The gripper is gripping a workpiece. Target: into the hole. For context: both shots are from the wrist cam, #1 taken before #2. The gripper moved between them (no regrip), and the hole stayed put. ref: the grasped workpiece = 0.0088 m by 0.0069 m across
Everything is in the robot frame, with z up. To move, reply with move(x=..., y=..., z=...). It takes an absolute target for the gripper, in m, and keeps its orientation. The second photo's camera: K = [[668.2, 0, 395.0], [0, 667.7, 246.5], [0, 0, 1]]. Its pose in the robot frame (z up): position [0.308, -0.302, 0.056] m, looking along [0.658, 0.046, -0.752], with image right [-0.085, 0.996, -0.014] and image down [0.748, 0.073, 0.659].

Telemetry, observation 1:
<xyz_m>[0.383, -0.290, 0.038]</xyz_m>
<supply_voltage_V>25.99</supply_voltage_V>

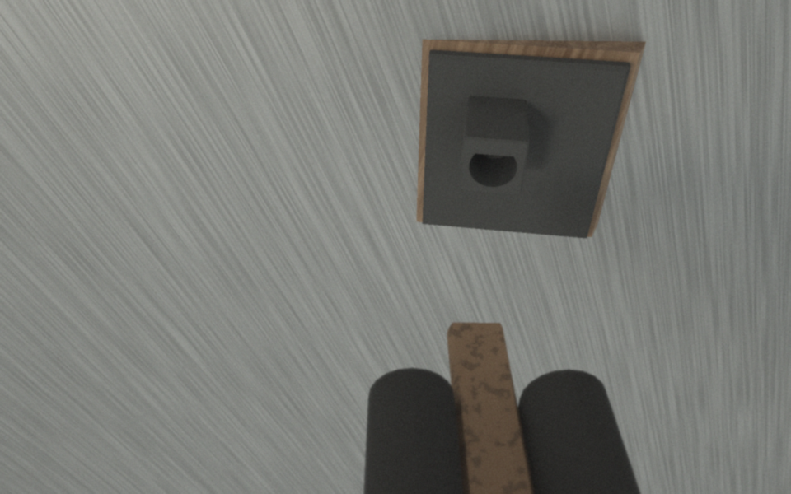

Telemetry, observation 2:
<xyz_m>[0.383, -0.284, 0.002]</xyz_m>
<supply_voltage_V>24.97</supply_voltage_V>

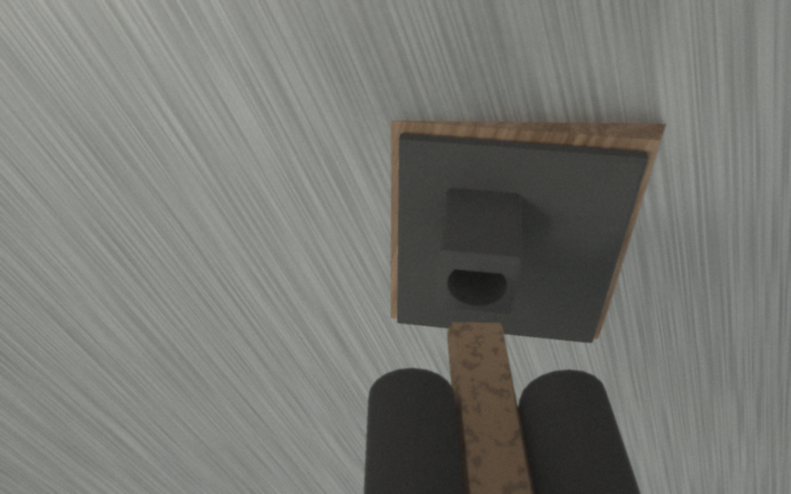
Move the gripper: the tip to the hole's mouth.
move(x=0.383, y=-0.283, z=-0.009)

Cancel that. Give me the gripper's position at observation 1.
[0.383, -0.290, 0.038]

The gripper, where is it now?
[0.383, -0.284, 0.002]
